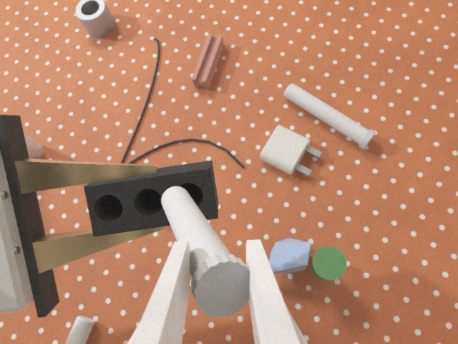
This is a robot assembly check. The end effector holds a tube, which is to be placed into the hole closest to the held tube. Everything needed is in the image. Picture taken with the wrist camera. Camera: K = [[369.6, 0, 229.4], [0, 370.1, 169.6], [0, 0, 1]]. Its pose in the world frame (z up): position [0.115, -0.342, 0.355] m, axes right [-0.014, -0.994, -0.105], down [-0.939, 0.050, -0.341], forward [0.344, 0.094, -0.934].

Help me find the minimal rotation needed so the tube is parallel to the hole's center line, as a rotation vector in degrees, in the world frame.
[-14, 7, -6]
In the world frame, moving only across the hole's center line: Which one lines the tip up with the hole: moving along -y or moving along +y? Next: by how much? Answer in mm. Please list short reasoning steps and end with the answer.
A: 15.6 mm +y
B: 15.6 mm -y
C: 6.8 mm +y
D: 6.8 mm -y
Move right ≈ 6.9 mm, along [0.00, -0.99, -0.13]
Move down in the image ≈ 0.3 mm, along [-0.89, 0.06, -0.45]
y: 6.9 × -0.99 + 0.3 × 0.06 = -6.8 mm
=> D
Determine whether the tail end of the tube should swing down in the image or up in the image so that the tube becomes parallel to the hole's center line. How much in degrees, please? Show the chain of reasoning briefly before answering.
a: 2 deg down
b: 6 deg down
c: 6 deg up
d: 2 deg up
Tip at (175, 199)
50 mm back along its center line: (193, 232)
If it were straight, that would be at (161, 222)
The difference has a component of 11.9 px down in the image
At about 2.2 px/mm, that's 11.9 / 2.2 = 5.4 mm
Its tail end leans asin(5.4 / 50) = 6° that way, so its tip points up in the image
=> c
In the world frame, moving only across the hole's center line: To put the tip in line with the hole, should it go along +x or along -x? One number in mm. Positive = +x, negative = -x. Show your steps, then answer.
Move right ≈ 6.9 mm, along [0.00, -0.99, -0.13]
Move down in the image ≈ 0.3 mm, along [-0.89, 0.06, -0.45]
x: 6.9 × 0.0 + 0.3 × -0.89 = -0.3 mm
=> -0.3
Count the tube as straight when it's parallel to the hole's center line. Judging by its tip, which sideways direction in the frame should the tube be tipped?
Right
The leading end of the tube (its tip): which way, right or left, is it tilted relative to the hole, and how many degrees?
Left, 16°
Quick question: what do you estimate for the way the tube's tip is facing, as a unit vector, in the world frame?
[0.53, 0.37, -0.76]
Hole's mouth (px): (188, 196)
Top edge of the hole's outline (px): (188, 182)
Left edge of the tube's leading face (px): (162, 200)
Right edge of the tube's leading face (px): (187, 198)
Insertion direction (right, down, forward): [-0.03, -0.12, 0.99]
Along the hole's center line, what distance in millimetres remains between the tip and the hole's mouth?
Hard to tell when looking along the axis: roughly 0 to 23 mm. A side view would settle it.
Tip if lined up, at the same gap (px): (187, 199)
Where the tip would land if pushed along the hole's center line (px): (177, 196)
